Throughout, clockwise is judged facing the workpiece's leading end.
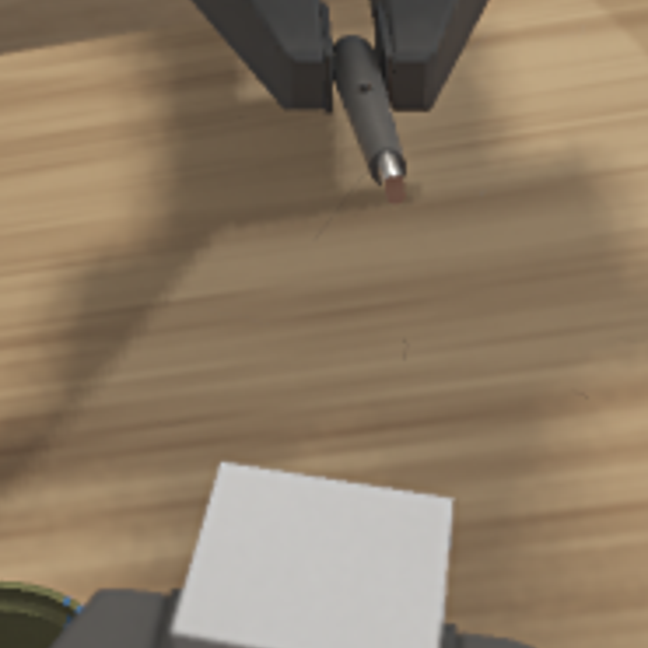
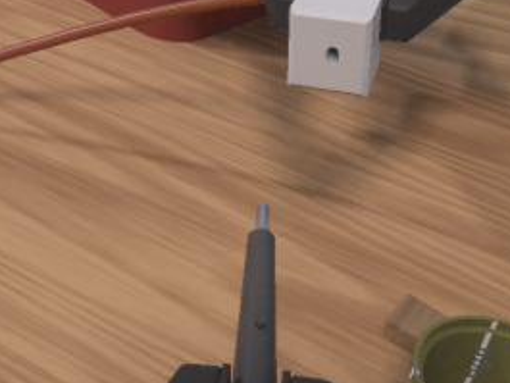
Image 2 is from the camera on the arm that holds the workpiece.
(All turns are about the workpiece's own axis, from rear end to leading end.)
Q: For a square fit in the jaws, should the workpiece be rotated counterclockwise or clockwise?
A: clockwise
